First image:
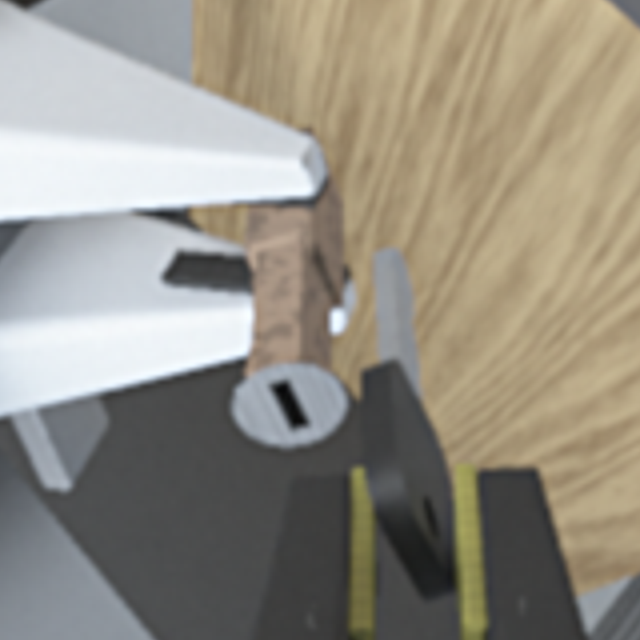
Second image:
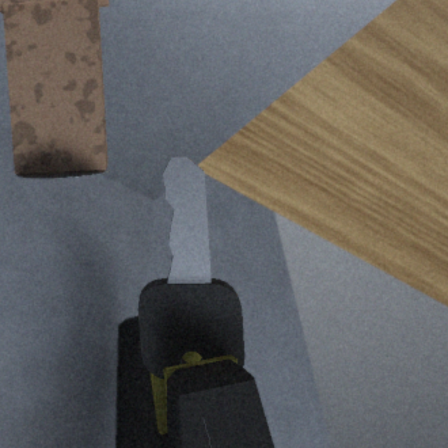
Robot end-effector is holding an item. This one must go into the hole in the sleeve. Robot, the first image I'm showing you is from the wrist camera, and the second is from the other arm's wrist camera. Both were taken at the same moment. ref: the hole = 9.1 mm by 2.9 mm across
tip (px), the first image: (393, 260)
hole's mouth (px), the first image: (290, 404)
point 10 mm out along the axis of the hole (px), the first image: (287, 467)
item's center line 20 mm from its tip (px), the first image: (403, 380)
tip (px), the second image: (178, 156)
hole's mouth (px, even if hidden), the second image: (62, 171)
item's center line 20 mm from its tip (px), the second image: (185, 263)
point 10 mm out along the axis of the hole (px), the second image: (67, 236)
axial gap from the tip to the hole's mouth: 0.8 mm
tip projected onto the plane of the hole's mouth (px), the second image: (178, 151)
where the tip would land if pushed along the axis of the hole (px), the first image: (393, 255)

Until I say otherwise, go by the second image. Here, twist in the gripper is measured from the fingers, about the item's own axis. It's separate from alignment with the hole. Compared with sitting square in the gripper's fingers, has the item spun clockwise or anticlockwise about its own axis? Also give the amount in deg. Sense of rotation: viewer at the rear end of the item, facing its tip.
20° anticlockwise

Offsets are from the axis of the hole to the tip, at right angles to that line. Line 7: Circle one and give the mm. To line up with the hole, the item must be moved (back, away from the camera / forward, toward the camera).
Forward, toward the camera, 19.8 mm

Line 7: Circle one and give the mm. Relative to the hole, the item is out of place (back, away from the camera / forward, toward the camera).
Back, away from the camera, 19.8 mm

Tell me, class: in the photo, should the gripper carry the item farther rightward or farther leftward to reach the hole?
It should carry it farther leftward.

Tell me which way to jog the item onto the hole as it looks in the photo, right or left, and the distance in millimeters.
Left, 18.8 millimeters

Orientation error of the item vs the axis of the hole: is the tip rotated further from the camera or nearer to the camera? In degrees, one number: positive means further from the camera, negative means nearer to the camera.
-1

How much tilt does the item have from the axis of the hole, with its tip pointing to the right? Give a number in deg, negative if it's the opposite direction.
-1

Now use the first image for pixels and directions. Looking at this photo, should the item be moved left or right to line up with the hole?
It should be moved left.

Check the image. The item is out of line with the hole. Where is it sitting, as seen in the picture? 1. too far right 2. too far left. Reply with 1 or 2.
1
